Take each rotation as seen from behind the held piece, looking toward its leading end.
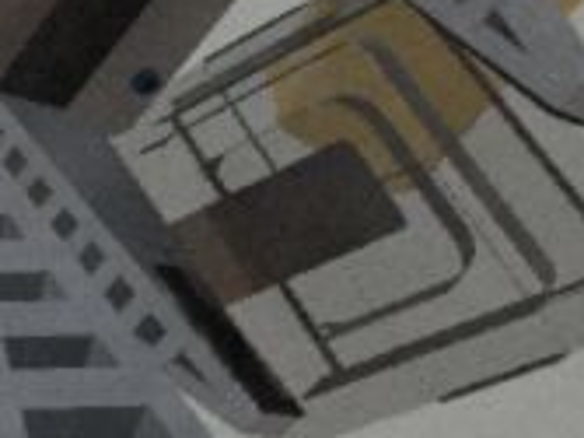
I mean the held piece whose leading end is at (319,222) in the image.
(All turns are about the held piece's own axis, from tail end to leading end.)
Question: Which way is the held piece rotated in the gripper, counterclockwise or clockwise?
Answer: Counterclockwise
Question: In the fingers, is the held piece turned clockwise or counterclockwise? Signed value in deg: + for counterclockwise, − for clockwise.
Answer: 19
